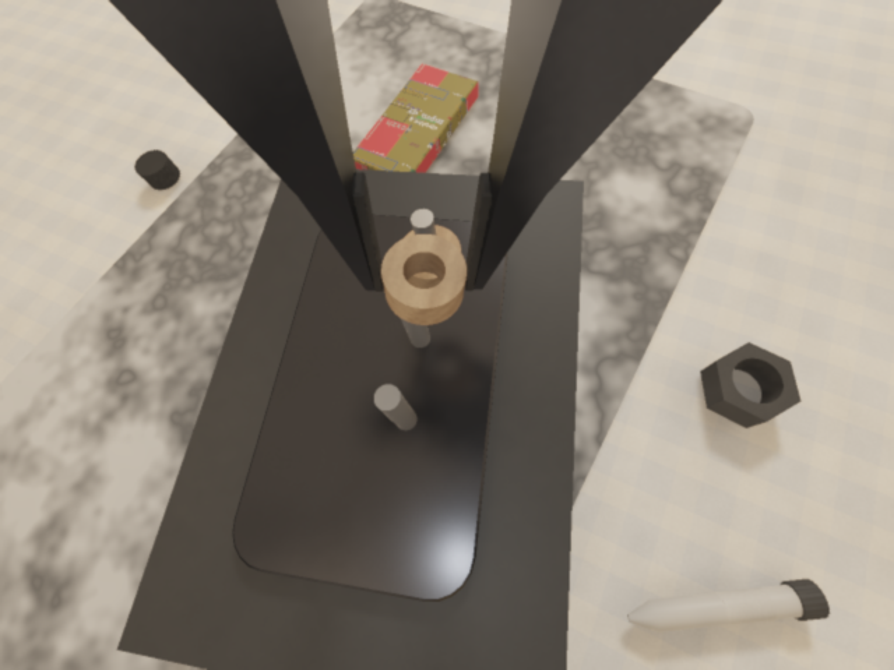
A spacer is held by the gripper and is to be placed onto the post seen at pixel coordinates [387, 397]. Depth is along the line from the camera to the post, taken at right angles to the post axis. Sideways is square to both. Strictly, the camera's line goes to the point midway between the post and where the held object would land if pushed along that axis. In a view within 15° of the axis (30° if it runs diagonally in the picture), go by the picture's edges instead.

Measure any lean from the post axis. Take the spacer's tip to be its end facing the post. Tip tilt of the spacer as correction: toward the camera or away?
As correction, the tip should be tilted 3° toward the camera.

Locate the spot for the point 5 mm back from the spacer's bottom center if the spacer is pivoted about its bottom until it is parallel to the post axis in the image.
(421, 280)

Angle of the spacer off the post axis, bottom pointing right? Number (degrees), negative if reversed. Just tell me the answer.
-6

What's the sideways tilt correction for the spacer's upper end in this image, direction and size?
Left, 6°

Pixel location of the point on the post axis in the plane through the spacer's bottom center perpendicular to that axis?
(384, 394)

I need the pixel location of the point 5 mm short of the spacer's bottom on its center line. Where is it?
(424, 280)

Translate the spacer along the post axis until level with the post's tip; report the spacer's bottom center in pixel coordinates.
(425, 294)

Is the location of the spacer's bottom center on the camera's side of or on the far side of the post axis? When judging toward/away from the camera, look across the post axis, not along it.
Far side

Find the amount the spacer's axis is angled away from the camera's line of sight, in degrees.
28 degrees

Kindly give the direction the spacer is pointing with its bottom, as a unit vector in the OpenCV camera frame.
[-0.04, 0.37, 0.93]

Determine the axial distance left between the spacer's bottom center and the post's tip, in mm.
2.7 mm
